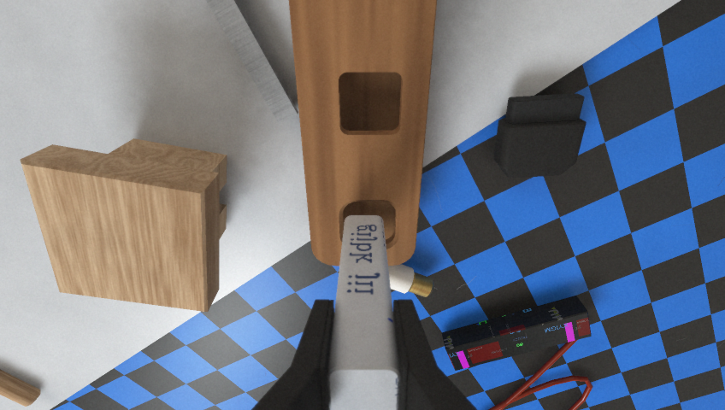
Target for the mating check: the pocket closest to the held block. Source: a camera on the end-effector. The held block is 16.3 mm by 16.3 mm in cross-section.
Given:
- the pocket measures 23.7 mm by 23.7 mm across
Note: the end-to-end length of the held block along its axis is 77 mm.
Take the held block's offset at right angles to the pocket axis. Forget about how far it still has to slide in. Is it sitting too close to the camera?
Yes
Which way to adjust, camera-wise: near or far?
Far.
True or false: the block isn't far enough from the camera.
True
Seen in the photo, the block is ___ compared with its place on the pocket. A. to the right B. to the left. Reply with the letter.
B
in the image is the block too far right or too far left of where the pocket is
too far left
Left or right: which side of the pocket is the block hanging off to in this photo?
left
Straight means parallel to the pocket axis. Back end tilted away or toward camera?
toward
